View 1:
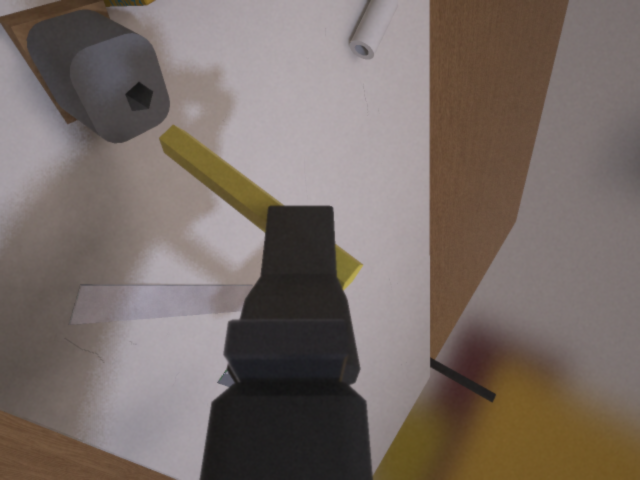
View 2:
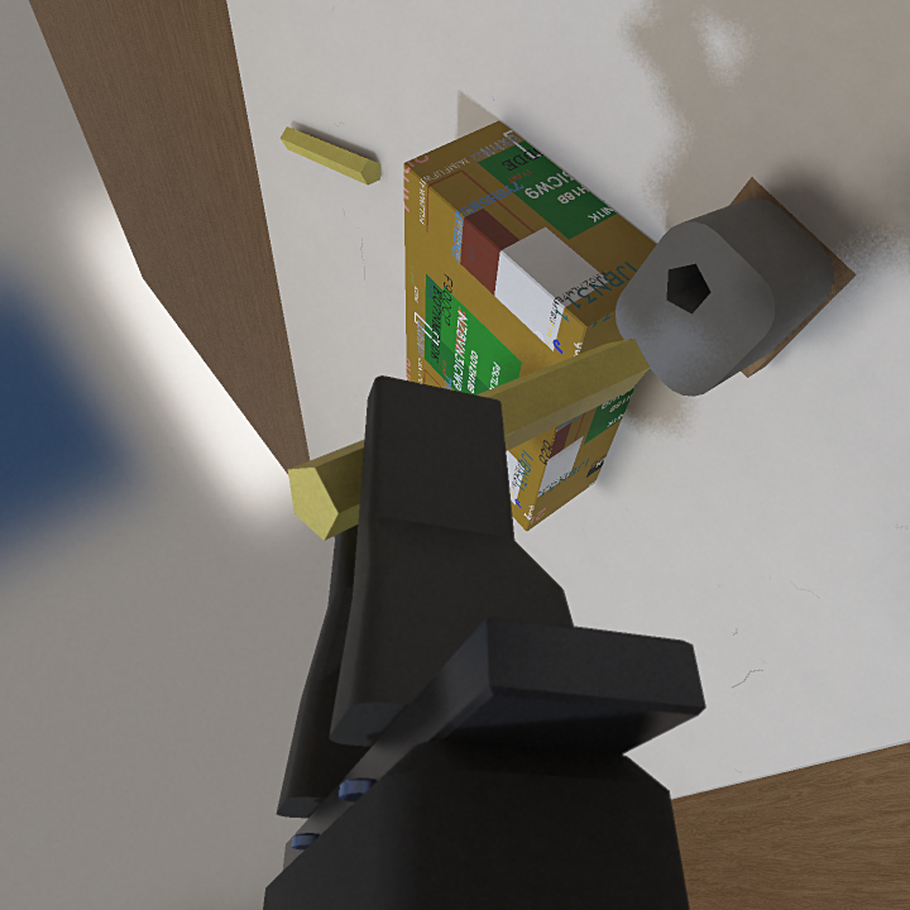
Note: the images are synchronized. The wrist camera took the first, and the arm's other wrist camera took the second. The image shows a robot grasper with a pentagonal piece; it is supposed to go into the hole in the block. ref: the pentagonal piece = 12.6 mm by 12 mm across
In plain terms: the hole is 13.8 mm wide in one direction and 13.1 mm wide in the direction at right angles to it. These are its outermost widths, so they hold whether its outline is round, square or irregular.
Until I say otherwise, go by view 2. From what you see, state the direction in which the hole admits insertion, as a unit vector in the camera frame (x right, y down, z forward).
[0.72, -0.38, 0.58]

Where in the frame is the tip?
(625, 362)

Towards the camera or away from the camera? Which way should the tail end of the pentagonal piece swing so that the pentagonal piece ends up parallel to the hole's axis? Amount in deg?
Away, 6°

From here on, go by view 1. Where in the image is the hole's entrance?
(139, 97)

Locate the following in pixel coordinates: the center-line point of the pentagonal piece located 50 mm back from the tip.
(261, 207)

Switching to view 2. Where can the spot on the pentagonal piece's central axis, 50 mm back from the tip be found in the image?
(488, 423)

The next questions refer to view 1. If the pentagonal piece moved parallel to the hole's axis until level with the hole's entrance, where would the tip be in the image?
(118, 103)

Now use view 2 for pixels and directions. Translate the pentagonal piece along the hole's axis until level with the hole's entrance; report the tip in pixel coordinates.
(708, 319)

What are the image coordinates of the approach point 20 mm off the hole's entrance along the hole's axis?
(643, 307)

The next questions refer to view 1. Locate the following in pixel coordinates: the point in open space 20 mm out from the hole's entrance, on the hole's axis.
(167, 114)

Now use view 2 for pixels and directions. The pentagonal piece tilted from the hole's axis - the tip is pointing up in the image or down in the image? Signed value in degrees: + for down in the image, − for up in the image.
2

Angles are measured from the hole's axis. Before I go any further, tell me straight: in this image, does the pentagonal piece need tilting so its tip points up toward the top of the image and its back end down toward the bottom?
Yes

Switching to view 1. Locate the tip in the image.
(172, 139)

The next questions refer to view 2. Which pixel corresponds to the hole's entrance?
(686, 288)

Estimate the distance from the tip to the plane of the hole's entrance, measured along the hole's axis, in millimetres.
38.0 mm

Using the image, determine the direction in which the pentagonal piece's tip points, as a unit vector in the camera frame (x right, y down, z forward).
[0.68, -0.32, 0.66]

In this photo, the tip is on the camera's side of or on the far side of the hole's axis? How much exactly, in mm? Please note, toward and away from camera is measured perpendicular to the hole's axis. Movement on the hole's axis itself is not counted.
Camera's side, 2.1 mm

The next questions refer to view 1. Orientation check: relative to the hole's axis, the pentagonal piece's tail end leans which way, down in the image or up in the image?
Down

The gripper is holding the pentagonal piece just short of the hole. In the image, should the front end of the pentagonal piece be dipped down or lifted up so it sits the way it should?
down
